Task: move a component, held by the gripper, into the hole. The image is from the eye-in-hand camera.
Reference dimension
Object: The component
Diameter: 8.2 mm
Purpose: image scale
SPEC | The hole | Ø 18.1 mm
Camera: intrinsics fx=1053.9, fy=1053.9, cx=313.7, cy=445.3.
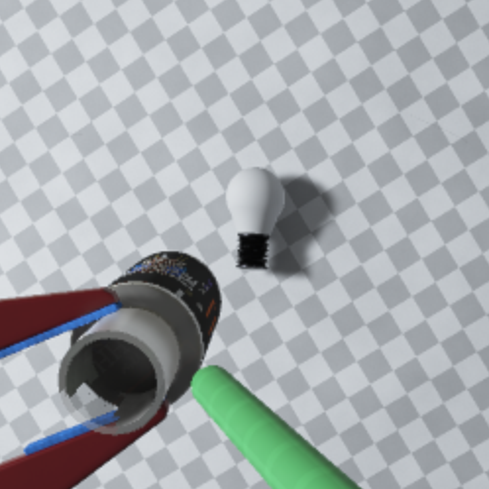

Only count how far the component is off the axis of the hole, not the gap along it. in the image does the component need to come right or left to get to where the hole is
left
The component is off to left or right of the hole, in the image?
Right
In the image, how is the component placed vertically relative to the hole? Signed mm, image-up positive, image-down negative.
+1 mm
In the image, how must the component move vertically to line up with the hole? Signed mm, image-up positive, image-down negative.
-1 mm
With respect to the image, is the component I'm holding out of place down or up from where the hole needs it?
up
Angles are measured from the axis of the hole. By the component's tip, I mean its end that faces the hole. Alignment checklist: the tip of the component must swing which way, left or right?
right
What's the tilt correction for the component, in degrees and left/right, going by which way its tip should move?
14.1° right
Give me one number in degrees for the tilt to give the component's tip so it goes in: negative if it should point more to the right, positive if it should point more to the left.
-14.1°
